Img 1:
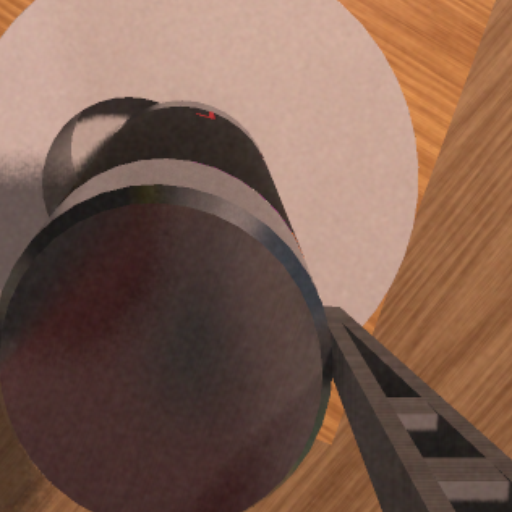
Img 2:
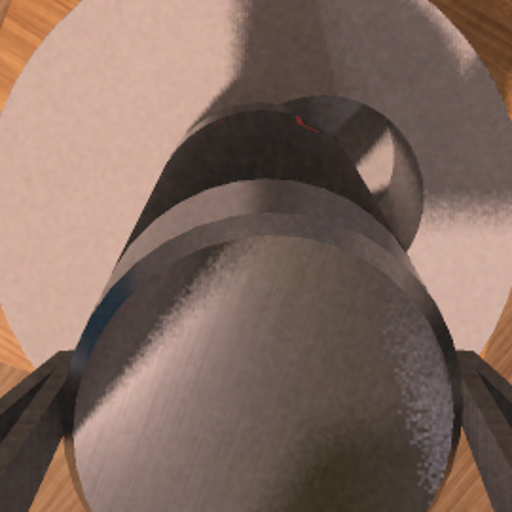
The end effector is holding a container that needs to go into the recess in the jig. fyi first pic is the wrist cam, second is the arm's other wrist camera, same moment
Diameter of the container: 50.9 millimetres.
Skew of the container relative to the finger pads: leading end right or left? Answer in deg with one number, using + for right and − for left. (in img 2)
-3

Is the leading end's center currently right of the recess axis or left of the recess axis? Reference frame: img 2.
left

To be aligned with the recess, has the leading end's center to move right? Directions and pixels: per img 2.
yes

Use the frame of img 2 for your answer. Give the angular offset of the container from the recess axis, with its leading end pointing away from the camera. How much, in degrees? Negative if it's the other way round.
-1

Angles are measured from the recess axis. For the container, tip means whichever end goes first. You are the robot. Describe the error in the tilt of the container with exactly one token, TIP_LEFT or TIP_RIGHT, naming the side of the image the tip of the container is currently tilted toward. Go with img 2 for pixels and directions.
TIP_LEFT

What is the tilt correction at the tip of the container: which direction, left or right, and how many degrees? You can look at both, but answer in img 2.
Right, 2°
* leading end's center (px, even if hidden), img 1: (182, 184)
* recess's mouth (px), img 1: (128, 183)
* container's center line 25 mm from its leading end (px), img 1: (177, 220)
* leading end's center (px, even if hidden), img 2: (259, 200)
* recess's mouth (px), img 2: (322, 196)
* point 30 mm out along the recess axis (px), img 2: (335, 250)
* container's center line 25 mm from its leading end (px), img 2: (260, 245)
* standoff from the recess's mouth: 0.1 cm
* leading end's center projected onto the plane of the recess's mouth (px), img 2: (259, 198)
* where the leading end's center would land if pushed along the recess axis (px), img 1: (182, 183)
